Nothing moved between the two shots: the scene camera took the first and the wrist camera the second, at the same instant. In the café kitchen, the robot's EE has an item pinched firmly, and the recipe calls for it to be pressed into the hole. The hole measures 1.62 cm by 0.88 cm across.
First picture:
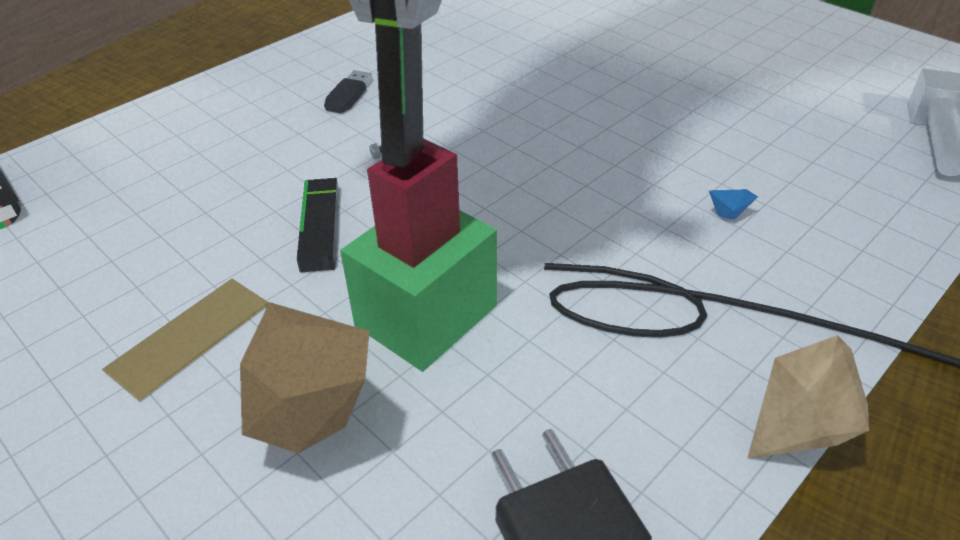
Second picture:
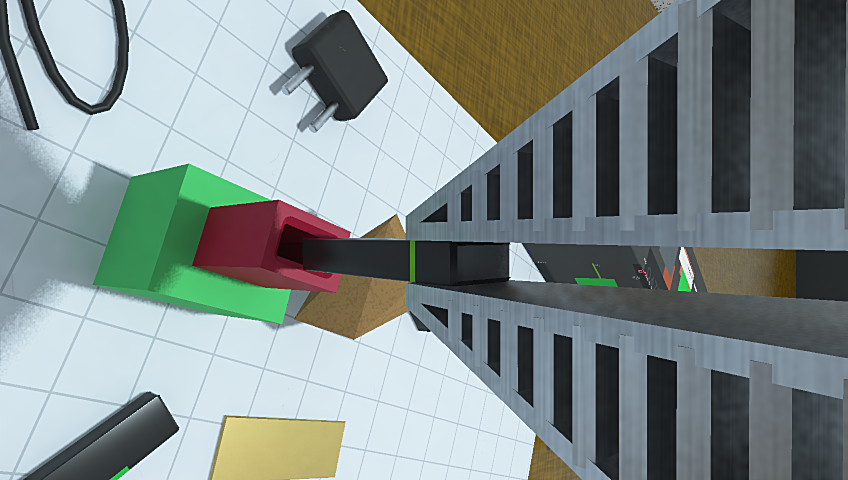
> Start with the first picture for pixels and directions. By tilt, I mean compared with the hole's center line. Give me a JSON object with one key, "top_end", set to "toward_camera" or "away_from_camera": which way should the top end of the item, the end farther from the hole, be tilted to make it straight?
{"top_end": "toward_camera"}

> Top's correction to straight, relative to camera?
9° toward the camera.

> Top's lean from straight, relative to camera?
9° away from the camera.

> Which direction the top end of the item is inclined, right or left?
It is inclined to the right.

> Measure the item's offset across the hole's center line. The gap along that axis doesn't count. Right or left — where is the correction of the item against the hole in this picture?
Right

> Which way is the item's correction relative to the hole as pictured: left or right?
Right

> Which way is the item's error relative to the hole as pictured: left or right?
Left

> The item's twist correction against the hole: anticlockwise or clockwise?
The twist correction is clockwise.

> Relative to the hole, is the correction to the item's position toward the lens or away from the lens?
Away from the lens

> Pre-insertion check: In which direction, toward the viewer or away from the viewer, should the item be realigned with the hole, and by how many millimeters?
Away from the viewer, 2 mm
